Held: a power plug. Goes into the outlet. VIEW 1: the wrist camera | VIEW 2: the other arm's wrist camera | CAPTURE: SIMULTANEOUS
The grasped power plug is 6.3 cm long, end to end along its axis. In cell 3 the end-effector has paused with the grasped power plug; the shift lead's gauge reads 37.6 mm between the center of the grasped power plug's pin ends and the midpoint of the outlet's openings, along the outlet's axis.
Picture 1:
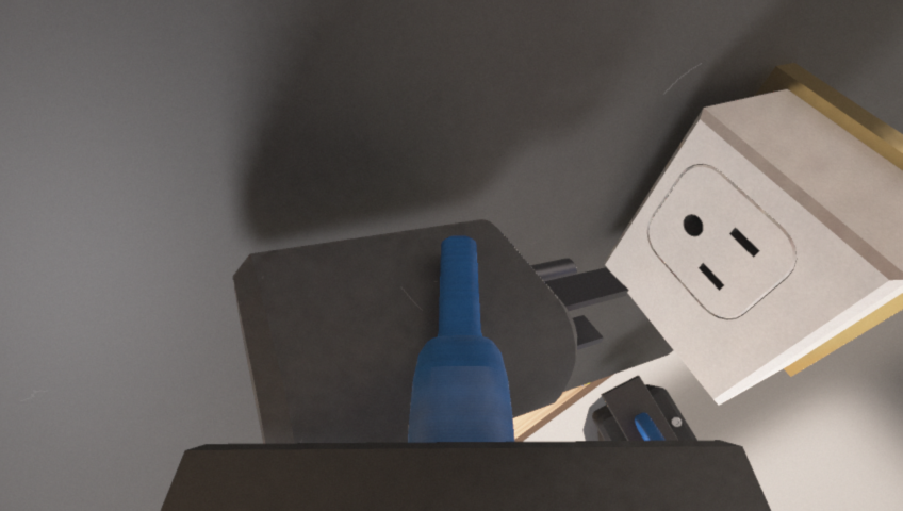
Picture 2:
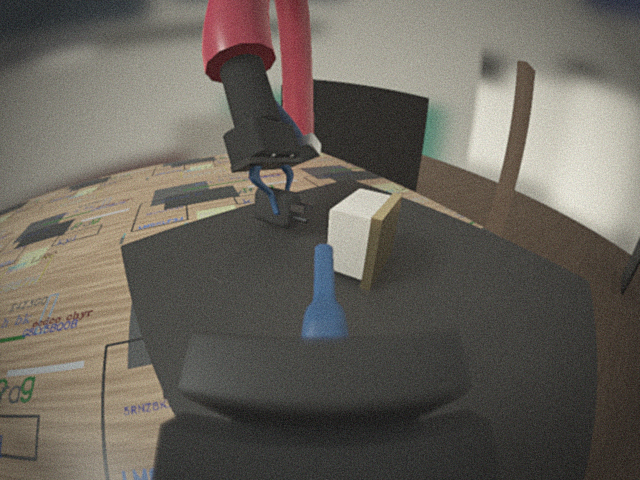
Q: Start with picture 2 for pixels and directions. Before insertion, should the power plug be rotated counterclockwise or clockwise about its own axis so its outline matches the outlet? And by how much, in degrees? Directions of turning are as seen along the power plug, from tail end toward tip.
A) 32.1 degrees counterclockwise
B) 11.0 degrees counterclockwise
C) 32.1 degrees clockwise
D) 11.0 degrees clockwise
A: D
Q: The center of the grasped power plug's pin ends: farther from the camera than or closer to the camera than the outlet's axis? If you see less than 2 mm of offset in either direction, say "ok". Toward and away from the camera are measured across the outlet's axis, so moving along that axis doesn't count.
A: ok
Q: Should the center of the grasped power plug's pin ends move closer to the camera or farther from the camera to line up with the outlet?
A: Closer
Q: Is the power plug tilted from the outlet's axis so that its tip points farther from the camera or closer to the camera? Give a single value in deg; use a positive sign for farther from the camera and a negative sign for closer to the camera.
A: -6.8
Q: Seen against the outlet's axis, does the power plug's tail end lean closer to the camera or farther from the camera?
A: Farther
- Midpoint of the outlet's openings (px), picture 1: (710, 243)
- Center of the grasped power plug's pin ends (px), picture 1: (588, 287)
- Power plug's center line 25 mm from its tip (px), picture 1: (479, 314)
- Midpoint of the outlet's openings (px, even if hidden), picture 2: (345, 226)
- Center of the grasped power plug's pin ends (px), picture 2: (308, 214)
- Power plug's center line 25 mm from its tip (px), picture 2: (287, 209)
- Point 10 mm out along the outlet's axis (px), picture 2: (334, 223)
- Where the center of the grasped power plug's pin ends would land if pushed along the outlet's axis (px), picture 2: (346, 225)
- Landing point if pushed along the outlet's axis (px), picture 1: (716, 239)
